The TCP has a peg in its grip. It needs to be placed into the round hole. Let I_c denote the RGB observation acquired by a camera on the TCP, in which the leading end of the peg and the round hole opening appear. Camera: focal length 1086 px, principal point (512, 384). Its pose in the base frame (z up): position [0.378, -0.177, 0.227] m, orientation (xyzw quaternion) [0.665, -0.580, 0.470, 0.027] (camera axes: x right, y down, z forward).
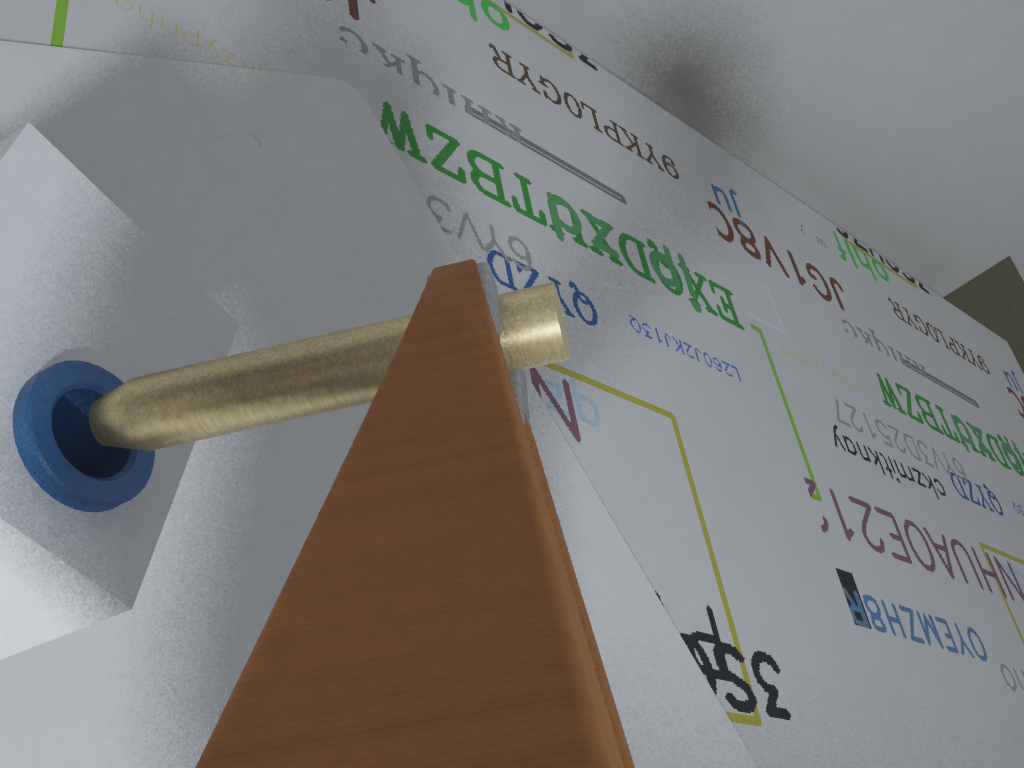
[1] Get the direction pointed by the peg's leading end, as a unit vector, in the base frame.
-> [0.03, 0.57, -0.82]
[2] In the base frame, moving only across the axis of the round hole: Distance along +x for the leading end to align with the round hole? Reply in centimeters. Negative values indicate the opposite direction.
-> -0.07
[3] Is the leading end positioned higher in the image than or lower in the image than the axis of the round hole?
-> Higher
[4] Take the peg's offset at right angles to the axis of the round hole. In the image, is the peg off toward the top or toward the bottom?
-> Top
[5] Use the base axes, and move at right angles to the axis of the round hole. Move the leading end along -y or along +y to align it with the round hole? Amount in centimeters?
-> -y, 0.02 cm
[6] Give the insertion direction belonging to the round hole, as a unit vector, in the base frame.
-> [0.07, 0.26, -0.96]
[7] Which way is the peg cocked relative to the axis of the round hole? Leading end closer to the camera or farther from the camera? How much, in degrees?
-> Closer, 15°
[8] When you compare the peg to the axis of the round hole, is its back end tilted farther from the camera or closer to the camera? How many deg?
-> Farther, 15°
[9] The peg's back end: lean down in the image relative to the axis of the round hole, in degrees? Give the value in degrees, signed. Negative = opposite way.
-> 13
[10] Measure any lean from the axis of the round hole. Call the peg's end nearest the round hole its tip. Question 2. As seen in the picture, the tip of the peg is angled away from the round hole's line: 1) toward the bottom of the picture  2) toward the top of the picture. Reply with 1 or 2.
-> 2
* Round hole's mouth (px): (96, 431)
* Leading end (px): (101, 423)
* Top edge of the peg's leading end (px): (95, 401)
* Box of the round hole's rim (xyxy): [55, 386, 134, 476]
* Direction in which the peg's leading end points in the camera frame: [-0.97, 0.21, 0.14]
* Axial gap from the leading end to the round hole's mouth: 0.12 cm
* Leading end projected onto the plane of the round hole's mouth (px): (95, 426)
